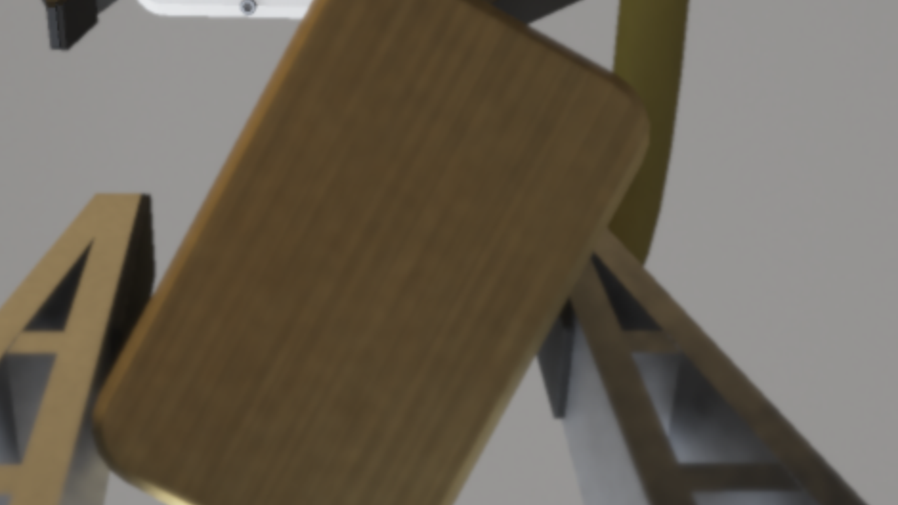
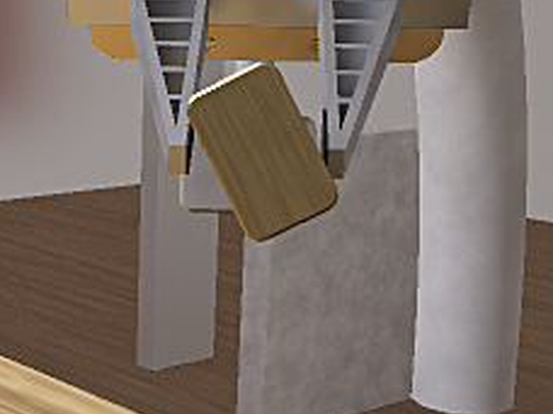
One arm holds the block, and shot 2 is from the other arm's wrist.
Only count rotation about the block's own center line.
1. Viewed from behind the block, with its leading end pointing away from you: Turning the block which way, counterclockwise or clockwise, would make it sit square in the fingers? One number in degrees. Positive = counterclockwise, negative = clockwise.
29
